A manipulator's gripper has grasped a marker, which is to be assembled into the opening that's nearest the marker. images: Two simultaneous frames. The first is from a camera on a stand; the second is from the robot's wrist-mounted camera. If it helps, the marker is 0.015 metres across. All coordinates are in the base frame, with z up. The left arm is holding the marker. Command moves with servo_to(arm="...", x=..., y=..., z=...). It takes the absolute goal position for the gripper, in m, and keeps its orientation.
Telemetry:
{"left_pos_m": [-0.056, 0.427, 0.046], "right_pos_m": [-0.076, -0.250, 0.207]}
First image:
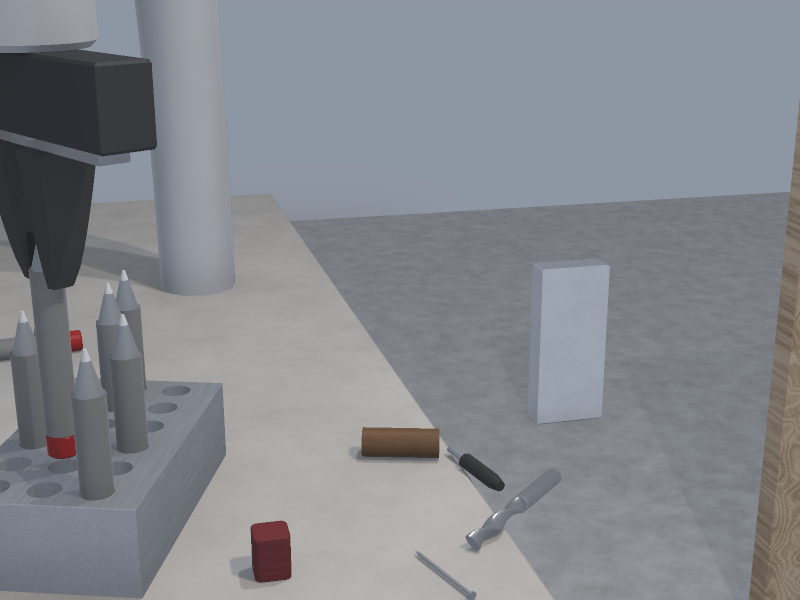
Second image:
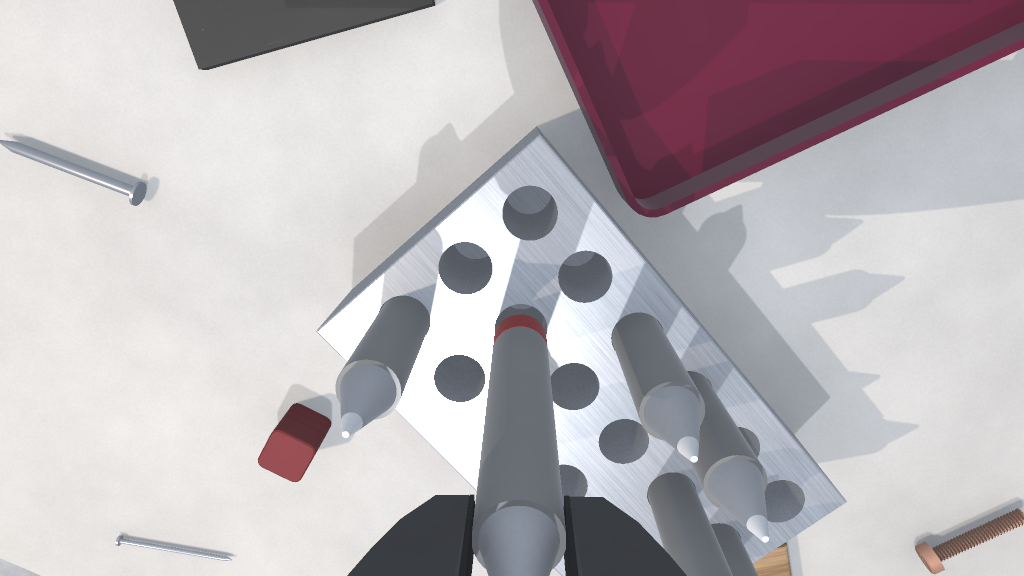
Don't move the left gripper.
servo_to(arm="left", x=-0.056, y=0.427, z=0.046)
